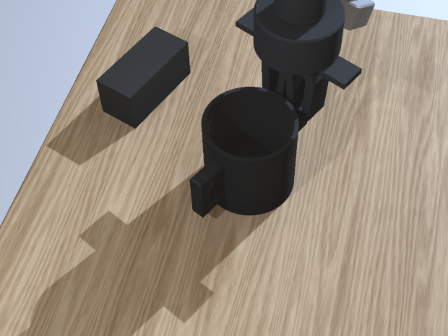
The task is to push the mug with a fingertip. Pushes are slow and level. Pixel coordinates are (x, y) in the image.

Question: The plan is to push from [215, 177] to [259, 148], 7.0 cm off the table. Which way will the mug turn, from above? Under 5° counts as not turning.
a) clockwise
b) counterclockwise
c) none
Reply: b
